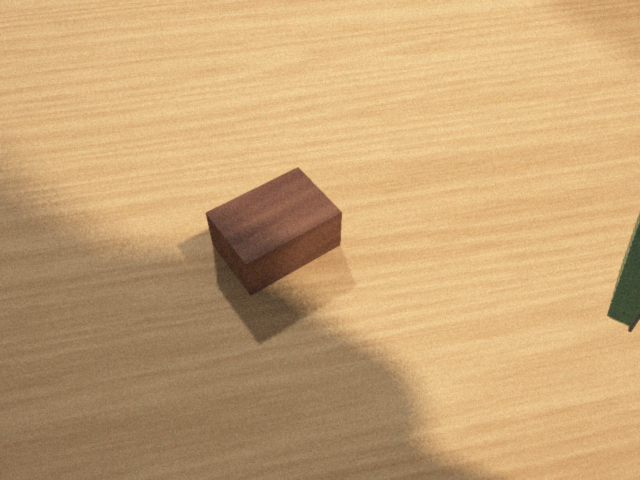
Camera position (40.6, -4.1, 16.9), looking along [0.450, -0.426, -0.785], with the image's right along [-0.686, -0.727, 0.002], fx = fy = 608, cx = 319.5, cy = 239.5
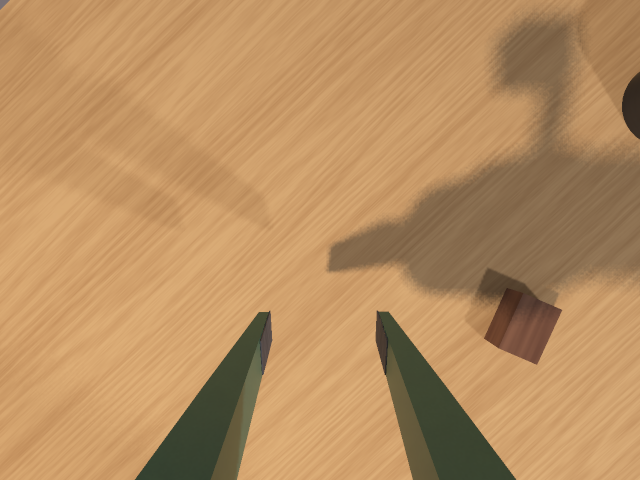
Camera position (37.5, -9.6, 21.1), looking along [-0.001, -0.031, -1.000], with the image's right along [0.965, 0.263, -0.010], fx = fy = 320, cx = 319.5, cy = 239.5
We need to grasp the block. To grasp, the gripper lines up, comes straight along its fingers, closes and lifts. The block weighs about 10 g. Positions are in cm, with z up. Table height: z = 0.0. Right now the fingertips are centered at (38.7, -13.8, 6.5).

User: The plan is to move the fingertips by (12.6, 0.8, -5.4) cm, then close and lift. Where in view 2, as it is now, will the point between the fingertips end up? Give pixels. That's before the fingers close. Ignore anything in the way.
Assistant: (521, 340)

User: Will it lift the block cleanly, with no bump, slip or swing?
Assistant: Yes
